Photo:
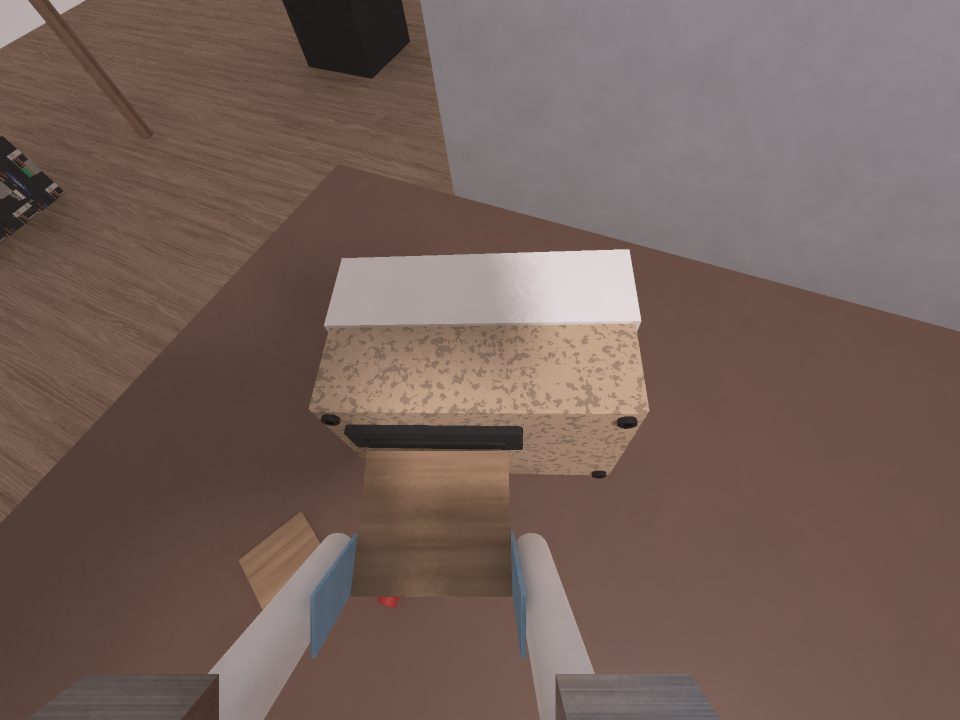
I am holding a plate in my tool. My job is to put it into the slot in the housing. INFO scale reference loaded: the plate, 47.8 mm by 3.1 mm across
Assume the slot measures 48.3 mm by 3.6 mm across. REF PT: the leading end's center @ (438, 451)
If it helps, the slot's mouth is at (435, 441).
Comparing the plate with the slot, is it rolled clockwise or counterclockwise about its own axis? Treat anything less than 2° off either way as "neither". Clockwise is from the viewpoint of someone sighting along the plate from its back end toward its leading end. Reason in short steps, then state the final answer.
Across its leading end, its midline runs from (368, 451) to (507, 451)
Matched to the slot, that would run from (370, 453) to (507, 449)
So it's rolled about 5° clockwise
=> Clockwise

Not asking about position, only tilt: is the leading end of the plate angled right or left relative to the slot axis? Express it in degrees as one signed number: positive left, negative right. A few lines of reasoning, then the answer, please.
Leading end at (438, 451)
30 mm back along its center line: (434, 546)
If it were straight, that would be at (429, 546)
The difference has a component of 4.9 px right
At about 3.23 px/mm, that's 4.9 / 3.23 = 1.5 mm
Its back end leans asin(1.5 / 30) = 3° that way, so its leading end points left
=> 3

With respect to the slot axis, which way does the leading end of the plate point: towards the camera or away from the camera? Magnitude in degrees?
Towards, 2°
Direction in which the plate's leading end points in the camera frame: [0.00, -0.89, 0.45]
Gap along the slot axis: 3.2 mm
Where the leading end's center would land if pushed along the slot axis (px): (439, 442)
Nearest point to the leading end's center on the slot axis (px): (434, 450)
